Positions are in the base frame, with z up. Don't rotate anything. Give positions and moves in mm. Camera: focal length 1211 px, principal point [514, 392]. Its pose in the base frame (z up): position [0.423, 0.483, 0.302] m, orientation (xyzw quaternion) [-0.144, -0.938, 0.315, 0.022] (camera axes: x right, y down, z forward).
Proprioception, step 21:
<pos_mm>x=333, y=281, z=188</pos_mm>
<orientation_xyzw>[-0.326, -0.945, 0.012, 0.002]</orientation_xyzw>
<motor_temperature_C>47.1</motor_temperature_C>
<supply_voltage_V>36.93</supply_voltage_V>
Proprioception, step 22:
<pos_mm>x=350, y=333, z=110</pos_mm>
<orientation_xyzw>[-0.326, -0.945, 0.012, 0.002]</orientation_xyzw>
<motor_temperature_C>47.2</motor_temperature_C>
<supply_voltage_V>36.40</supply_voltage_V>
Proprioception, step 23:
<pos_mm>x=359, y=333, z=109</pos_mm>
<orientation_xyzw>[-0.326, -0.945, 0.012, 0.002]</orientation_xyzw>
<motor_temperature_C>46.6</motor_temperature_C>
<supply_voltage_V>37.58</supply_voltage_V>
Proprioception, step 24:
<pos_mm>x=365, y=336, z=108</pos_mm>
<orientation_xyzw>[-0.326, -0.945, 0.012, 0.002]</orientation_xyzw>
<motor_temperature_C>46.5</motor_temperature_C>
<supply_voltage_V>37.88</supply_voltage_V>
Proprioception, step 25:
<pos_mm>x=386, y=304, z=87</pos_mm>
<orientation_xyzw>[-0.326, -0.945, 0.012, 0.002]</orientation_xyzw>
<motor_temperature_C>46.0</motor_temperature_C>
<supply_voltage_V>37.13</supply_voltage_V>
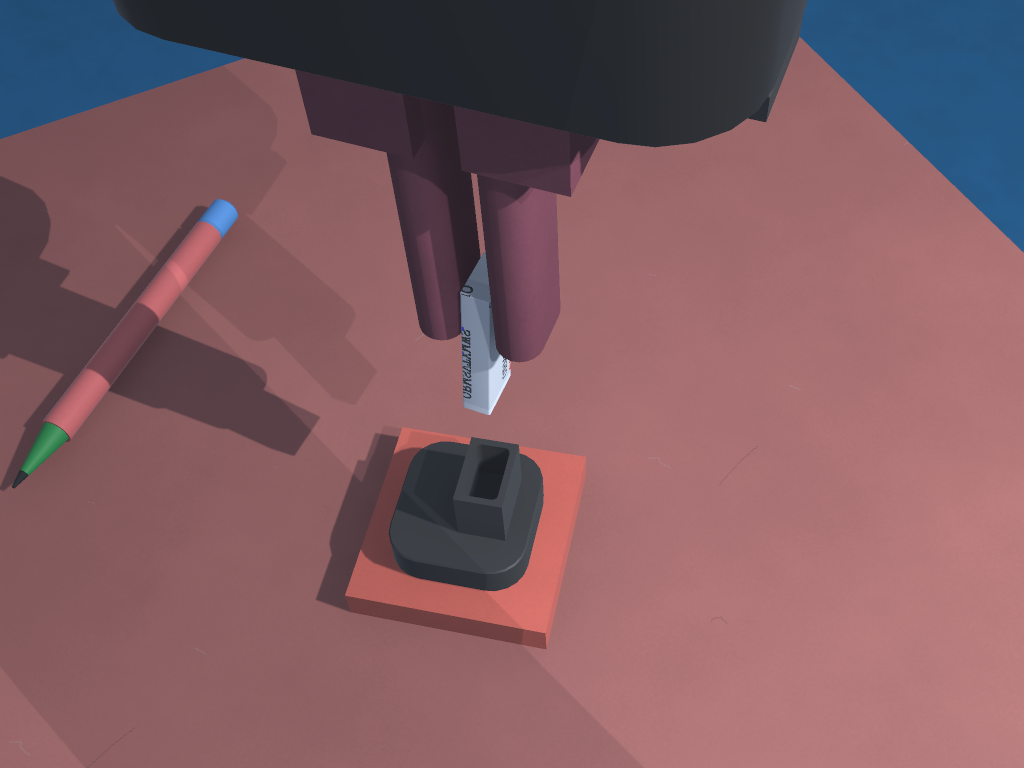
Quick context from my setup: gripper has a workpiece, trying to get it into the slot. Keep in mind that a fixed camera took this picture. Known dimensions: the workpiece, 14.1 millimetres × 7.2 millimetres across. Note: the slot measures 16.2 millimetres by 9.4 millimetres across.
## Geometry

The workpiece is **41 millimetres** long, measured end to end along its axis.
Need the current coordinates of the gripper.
x=386, y=304, z=87
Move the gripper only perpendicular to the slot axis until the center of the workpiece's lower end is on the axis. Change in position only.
x=4, y=8, z=0
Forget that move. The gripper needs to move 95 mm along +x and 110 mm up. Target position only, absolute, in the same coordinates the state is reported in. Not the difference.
x=481, y=304, z=197
